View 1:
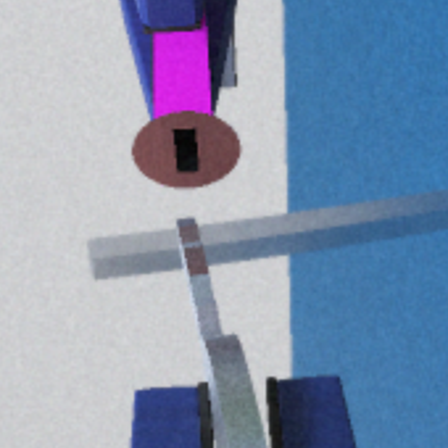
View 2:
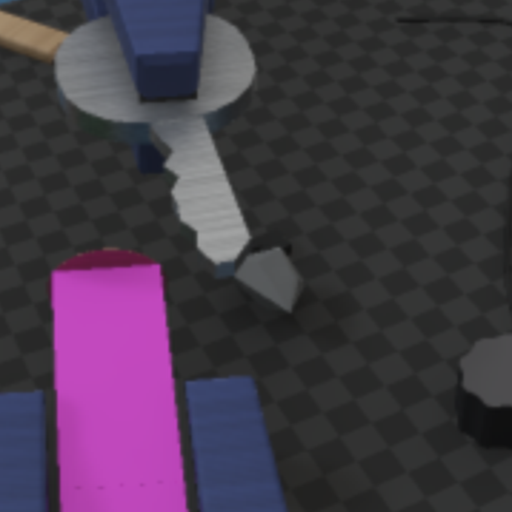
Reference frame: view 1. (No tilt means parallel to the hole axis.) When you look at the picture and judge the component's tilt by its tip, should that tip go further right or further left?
The tip should go further right.
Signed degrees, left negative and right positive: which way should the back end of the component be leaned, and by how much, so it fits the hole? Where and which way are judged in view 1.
-7°
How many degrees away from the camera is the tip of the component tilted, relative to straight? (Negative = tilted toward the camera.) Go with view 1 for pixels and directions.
7°
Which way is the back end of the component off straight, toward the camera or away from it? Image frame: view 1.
Toward the camera, by 7°.
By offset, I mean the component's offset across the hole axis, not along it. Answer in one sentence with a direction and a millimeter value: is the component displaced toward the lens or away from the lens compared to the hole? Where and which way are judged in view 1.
It is displaced 12.9 mm away from the lens.
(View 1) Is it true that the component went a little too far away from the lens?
Yes
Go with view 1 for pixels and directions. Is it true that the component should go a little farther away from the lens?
No
